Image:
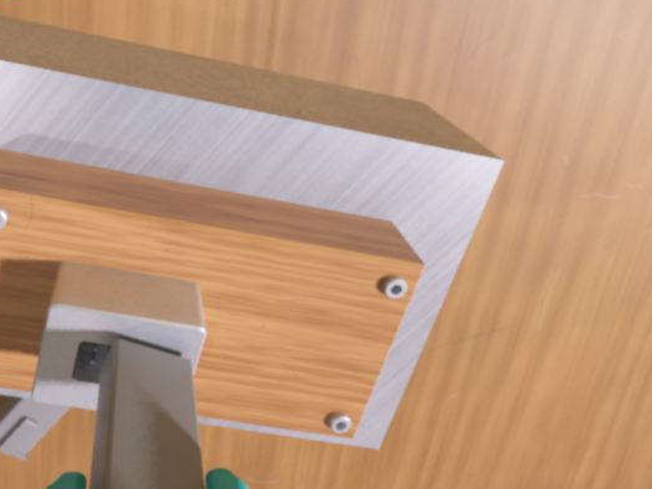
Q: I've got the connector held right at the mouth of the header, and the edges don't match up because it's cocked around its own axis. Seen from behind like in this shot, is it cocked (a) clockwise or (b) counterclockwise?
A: a
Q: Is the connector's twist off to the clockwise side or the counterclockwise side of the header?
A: clockwise
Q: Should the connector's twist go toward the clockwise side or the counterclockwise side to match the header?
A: counterclockwise
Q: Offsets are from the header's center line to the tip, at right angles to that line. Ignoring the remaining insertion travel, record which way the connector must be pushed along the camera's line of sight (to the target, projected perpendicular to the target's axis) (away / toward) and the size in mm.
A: Away, 2 mm
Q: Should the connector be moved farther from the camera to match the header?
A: Yes
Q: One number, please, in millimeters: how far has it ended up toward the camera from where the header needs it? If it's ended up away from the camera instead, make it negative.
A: +2 mm
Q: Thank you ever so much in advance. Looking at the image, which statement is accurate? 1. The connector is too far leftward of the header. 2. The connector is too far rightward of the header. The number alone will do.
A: 2
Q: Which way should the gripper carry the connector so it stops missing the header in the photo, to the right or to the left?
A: It should carry it to the left.
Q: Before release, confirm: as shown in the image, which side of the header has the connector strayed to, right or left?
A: Right
